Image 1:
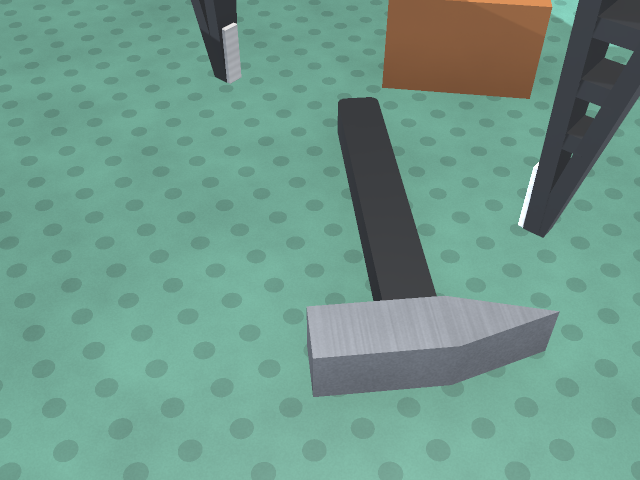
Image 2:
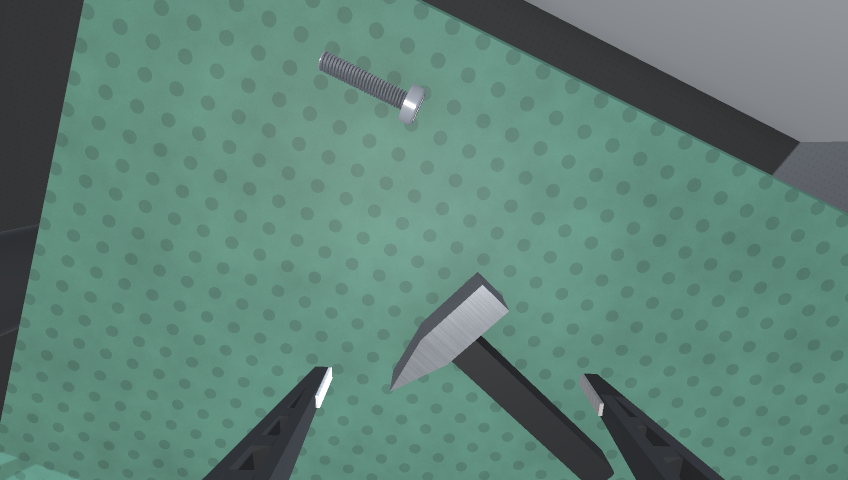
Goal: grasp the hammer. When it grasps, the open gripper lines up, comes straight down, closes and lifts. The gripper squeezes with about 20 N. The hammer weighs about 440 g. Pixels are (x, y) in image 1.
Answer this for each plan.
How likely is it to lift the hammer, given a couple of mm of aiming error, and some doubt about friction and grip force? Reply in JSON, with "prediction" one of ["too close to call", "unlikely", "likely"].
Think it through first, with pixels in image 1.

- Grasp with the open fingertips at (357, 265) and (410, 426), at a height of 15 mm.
Way in: clear.
The fingers overlap it by 11 mm from their tips.
Width at the pads: 25 mm
Once gripped, the pads press on it about 5° from head-on.
Weight: about 440 g
Center of mass: (405, 327), 15 mm horizontally from the middle of where it's gripped
The pads can hold that.
Answer: {"prediction": "likely"}
